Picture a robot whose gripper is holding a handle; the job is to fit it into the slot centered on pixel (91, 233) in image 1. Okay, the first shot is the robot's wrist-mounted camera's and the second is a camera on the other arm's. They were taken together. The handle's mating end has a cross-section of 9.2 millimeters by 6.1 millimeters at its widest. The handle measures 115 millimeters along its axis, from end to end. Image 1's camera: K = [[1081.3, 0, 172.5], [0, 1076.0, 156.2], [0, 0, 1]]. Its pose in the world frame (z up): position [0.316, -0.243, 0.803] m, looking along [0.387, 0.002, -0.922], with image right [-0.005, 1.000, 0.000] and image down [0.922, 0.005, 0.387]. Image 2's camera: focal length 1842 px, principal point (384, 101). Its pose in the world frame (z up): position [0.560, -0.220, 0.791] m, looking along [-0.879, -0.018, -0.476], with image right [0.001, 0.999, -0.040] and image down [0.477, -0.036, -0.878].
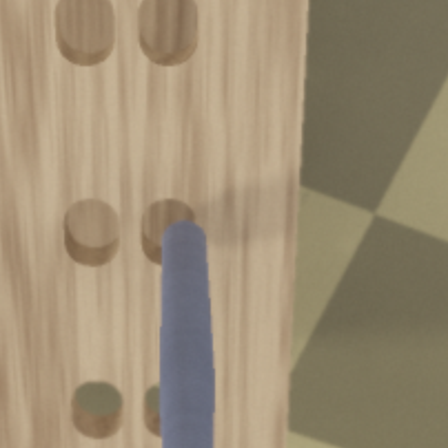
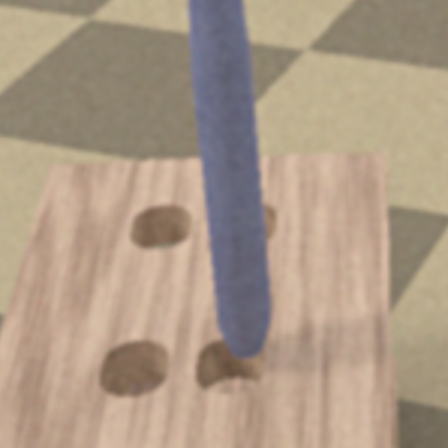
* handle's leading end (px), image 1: (183, 237)
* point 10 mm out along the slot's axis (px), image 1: (86, 266)
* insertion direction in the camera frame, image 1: [0.00, -0.39, 0.92]
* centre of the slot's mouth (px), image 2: (134, 368)
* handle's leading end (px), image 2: (247, 344)
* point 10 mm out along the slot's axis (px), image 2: (125, 297)
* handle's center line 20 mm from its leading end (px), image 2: (234, 197)
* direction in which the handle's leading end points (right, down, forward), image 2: [0.04, 0.88, 0.48]
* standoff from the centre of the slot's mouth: 2.4 mm
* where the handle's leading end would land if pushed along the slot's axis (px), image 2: (249, 361)
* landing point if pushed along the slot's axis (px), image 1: (183, 229)
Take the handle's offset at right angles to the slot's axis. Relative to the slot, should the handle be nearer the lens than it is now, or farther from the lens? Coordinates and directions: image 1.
Farther
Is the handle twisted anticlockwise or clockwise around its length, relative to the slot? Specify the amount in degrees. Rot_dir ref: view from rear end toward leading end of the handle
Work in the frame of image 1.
0 degrees
